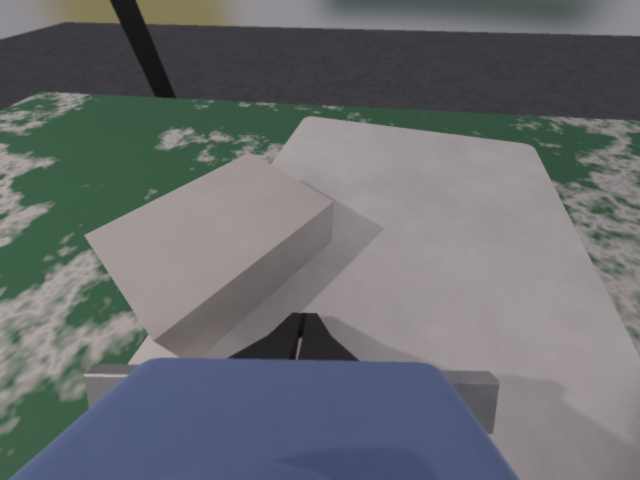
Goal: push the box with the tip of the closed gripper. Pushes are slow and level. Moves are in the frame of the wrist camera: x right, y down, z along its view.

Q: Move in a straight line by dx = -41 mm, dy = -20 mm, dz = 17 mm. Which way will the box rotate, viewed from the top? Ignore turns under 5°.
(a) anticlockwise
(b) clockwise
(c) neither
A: b

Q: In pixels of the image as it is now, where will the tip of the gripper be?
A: (242, 276)
